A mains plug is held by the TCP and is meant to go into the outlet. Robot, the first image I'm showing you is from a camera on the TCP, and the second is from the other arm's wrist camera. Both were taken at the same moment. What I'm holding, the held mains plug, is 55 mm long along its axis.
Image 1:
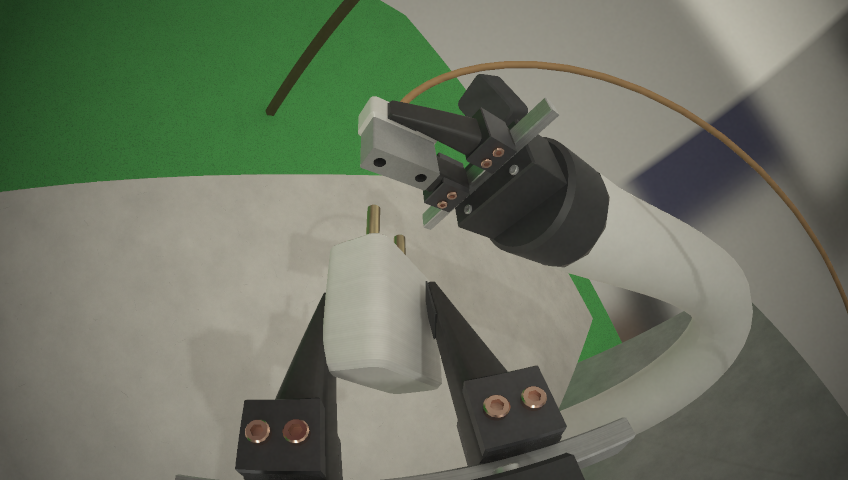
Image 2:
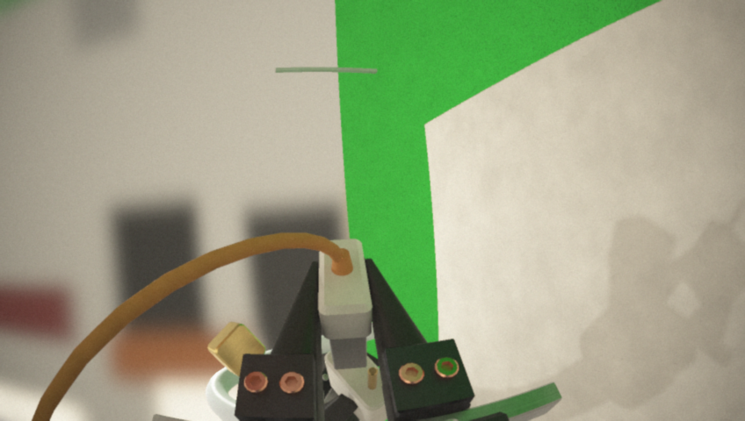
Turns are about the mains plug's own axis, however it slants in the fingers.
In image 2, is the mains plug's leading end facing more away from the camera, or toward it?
toward

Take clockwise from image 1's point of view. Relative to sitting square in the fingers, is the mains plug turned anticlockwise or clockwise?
anticlockwise

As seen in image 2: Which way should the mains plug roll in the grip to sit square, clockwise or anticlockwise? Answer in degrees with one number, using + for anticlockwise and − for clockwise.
27

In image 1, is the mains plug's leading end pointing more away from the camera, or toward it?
away
